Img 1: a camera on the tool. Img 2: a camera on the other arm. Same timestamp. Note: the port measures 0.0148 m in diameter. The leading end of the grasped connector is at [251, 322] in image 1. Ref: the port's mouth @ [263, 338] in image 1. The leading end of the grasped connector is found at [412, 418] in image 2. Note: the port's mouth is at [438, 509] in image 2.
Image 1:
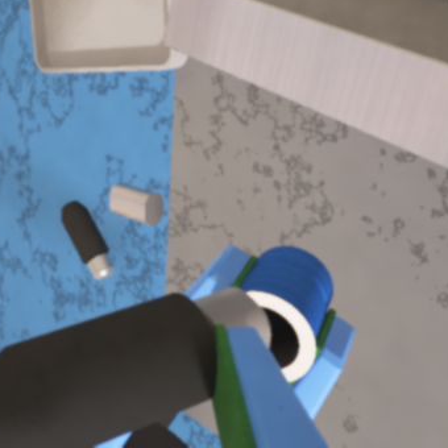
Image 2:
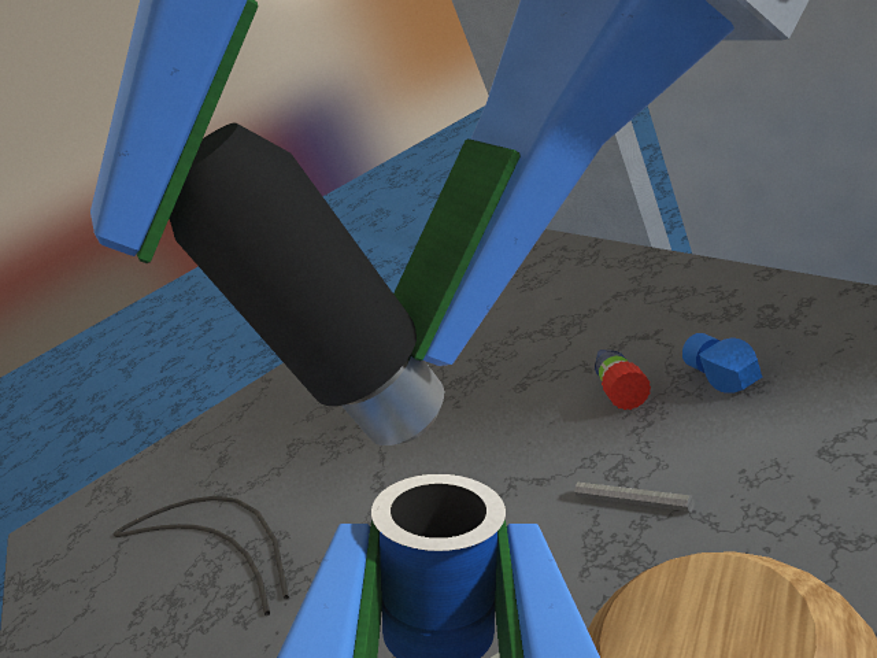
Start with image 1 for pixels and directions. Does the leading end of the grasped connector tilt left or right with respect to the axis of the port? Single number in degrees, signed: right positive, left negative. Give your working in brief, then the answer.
Leading end at [251, 322]
30 mm back along its center line: [108, 374]
If it were straight, that would be at [192, 429]
The difference has a component of 103.0 px left
At about 6.56 px/mm, that's 103.0 / 6.56 = 15.7 mm
Its tail end leans asin(15.7 / 30) = 32° that way, so its leading end points right
Final answer: 32
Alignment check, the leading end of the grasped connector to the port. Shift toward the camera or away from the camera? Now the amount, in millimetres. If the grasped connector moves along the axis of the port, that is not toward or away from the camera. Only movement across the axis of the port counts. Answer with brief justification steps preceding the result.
Image 1: leading end at [251, 322], port at [263, 338]
Image 2: leading end at [412, 418], port at [438, 509]
Let g be the gap along the axis, d the offset away from image 1's camera, and s the offset to the right in image 1
s ≈ -3.1 mm
In image 1 it looks -1.4 mm out along the axis: 0.61 g + 0.79 d + 0.01 s = -1.4
In image 2 it looks 14.2 mm out along the axis: 0.83 g - 0.55 d + 0.06 s = 14.2
Solving: g = 10.7 mm, d = -10.0 mm
Final answer: away, 10.0 mm
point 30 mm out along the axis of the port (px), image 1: [211, 436]
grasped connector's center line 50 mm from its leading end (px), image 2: [209, 165]
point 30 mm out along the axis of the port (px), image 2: [438, 326]
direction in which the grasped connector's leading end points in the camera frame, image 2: [0.50, 0.70, 0.50]
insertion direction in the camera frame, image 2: [0.00, 0.94, 0.35]
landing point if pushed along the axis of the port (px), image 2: [413, 476]
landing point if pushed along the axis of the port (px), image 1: [268, 293]
